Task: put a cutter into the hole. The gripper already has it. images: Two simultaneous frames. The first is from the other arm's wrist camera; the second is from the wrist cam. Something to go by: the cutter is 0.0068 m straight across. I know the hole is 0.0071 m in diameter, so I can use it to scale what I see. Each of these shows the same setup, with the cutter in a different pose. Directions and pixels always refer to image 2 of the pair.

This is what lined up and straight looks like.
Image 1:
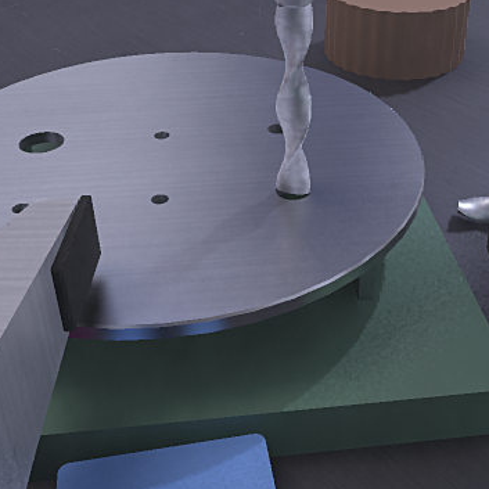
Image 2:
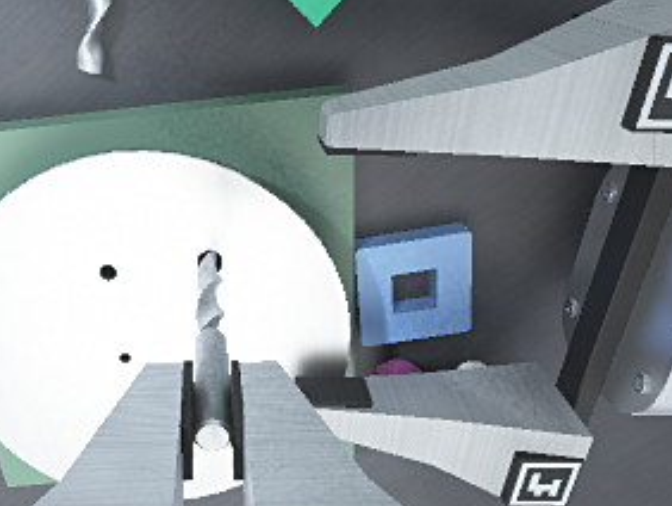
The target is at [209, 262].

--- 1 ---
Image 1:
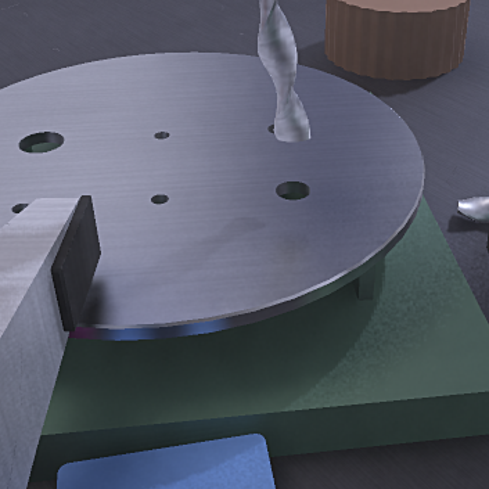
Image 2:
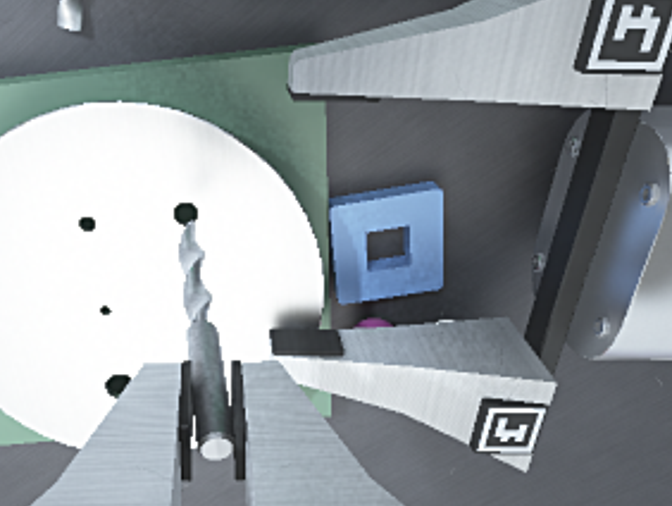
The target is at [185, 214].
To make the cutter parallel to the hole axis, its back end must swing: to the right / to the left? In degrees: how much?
5 degrees left
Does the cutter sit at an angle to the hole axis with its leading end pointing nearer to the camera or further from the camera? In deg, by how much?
9 degrees nearer
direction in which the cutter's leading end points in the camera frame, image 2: [-0.09, -0.63, 0.77]

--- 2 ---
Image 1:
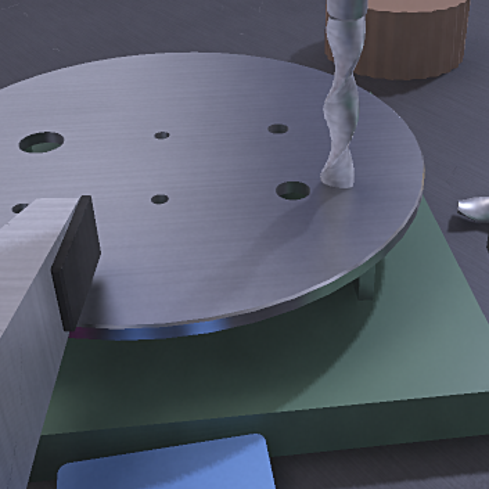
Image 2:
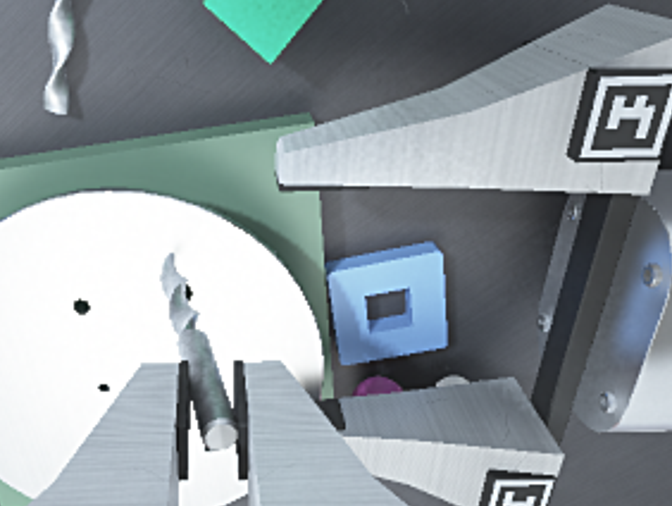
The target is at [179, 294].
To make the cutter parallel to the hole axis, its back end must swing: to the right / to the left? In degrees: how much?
10 degrees left
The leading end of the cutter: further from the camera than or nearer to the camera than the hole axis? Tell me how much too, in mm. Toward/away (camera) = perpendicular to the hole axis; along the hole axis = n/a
8.5 mm nearer
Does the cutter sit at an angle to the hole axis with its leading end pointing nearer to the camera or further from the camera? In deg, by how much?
2 degrees further
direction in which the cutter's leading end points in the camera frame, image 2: [-0.18, -0.50, 0.85]

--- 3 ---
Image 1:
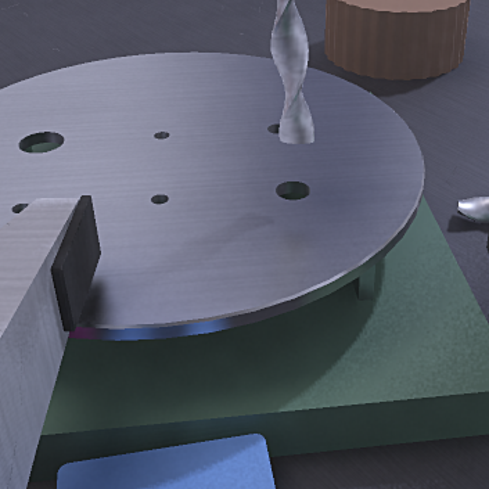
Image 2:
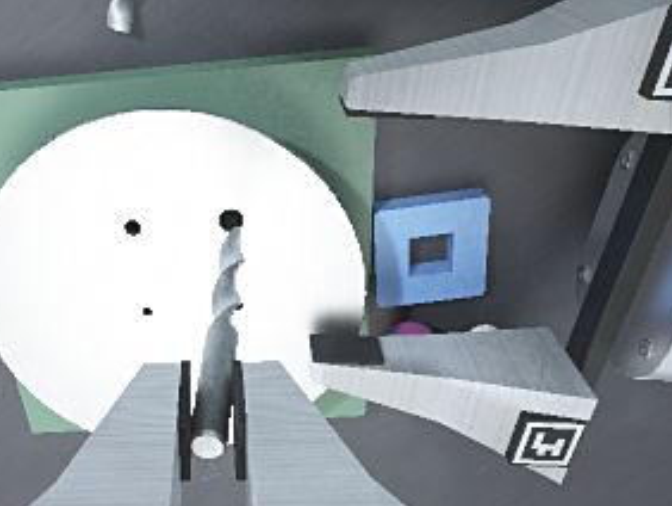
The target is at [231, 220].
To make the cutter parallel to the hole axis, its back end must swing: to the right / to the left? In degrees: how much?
4 degrees right
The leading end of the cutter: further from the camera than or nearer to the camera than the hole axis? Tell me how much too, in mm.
0.7 mm nearer
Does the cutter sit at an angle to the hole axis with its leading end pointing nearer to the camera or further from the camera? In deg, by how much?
5 degrees nearer
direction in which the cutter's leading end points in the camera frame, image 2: [0.09, -0.61, 0.79]

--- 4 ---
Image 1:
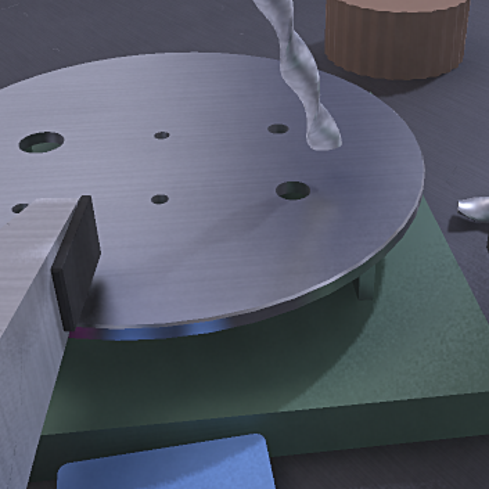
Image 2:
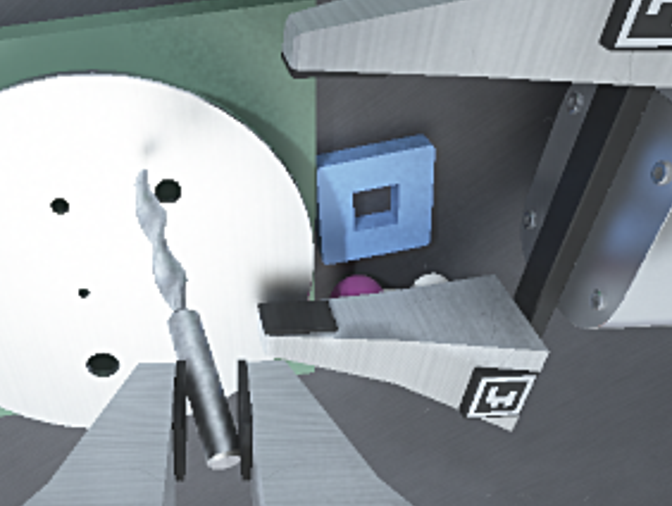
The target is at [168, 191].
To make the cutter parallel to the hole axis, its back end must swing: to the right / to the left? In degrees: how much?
9 degrees left
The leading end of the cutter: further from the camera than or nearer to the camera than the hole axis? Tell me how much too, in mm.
7.1 mm nearer
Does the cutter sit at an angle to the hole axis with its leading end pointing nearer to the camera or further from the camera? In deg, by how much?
18 degrees nearer
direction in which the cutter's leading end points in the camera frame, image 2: [-0.26, -0.82, 0.51]

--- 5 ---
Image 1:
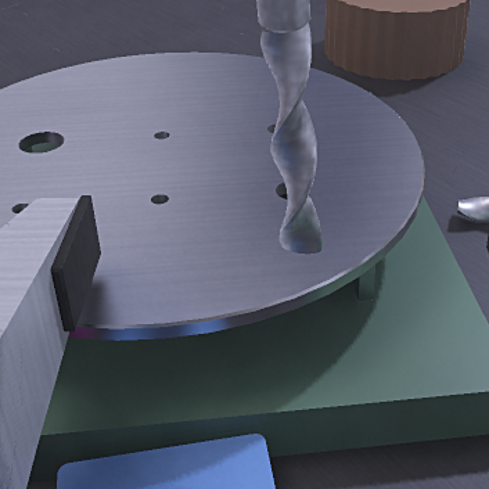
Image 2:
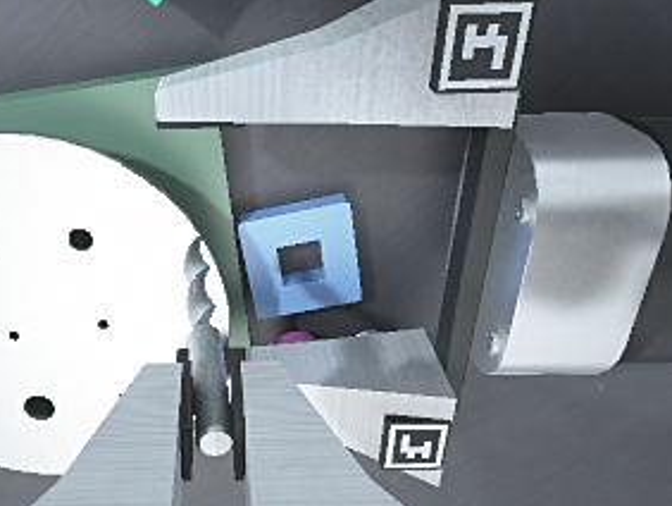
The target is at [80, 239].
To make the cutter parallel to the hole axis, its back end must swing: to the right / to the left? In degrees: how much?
5 degrees left
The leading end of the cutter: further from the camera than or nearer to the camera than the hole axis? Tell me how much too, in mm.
10.6 mm nearer
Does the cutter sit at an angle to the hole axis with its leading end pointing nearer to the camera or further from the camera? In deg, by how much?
2 degrees nearer
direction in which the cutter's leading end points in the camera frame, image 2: [-0.07, -0.57, 0.82]
